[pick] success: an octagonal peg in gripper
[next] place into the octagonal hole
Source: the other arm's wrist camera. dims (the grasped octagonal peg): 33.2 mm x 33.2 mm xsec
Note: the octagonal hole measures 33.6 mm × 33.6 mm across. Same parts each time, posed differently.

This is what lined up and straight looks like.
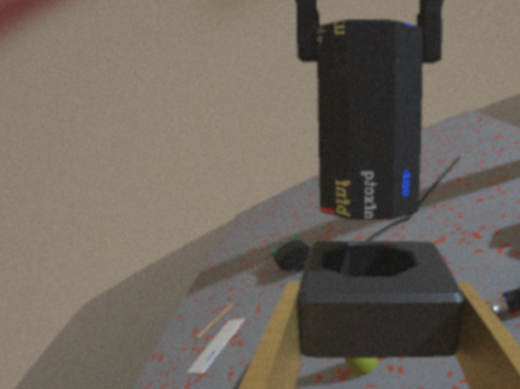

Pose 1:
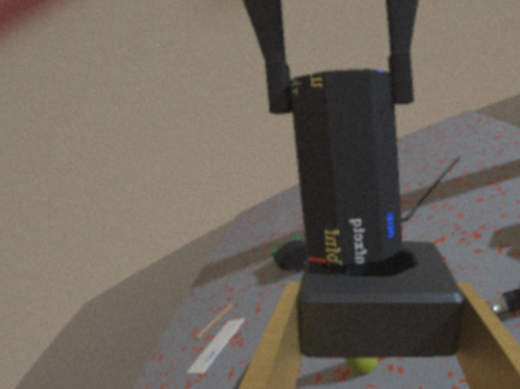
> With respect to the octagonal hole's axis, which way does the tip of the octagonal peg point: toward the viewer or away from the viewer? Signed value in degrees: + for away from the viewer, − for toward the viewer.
-3.1
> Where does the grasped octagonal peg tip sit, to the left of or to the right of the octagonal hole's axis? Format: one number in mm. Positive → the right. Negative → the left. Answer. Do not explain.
-5.4
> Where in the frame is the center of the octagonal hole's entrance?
[368, 257]
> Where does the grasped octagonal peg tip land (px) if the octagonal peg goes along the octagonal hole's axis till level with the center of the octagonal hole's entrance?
[353, 257]
